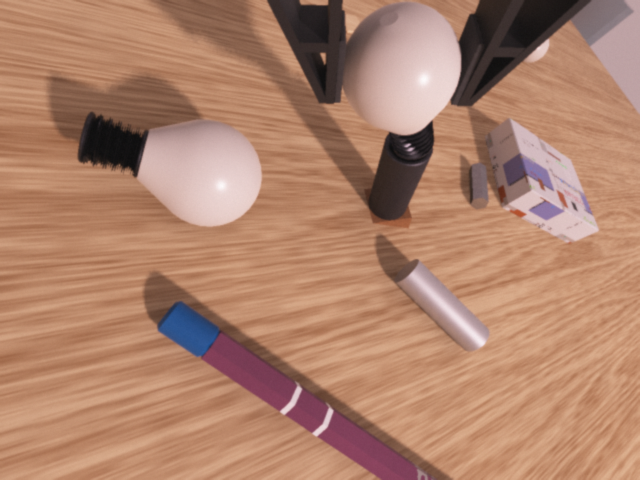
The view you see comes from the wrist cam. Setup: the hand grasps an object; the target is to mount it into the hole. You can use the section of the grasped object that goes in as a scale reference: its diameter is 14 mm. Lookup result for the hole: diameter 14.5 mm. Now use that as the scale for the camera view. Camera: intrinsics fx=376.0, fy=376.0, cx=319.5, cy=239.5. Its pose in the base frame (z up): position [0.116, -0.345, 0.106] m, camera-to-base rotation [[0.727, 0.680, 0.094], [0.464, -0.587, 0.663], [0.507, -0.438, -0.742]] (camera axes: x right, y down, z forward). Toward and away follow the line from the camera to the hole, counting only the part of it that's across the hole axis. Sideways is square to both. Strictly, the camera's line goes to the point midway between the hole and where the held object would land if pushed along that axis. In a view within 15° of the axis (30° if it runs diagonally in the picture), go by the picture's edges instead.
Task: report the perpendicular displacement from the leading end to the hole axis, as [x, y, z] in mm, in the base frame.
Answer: [-1.7, 1.7, 0.0]
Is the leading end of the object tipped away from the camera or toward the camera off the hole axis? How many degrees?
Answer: Away, 9°
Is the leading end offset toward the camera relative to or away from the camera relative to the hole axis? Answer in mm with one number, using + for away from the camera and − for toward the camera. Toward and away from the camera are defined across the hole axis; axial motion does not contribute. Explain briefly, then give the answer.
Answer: Leading end at (413, 144), hole at (409, 145)
Gap along the axis ≈ 3.6 mm
Pushed straight in, it lands at (411, 150)
Its miss has a component of 4.6 px toward the camera
Scale that way ≈ 2.26 px/mm
Offset = 4.6 / 2.26 = 2.0 mm
Final answer: -2.0
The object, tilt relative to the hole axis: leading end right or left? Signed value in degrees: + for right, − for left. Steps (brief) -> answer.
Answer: Leading end at (413, 144)
30 mm back along its center line: (400, 76)
If it were straight, that would be at (441, 70)
The difference has a component of 37.0 px left
At about 3.75 px/mm, that's 37.0 / 3.75 = 9.9 mm
Its back end leans asin(9.9 / 30) = 19° that way, so its leading end points right
Final answer: 19
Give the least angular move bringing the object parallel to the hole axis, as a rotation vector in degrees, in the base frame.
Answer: [-13, 17, 1]
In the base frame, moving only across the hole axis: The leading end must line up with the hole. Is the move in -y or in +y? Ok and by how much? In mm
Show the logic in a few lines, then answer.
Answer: Move right ≈ -1.4 mm, along [0.90, 0.14, 0.42]
Move away from the camera ≈ 2.1 mm, along [-0.26, 0.93, 0.26]
y: -1.4 × 0.14 + 2.1 × 0.93 = 1.8 mm
Final answer: +y, 1.8 mm
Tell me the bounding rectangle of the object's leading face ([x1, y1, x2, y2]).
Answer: [393, 127, 434, 160]
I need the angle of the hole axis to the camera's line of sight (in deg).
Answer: 42°
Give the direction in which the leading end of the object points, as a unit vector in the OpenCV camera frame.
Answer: [0.33, 0.39, 0.86]
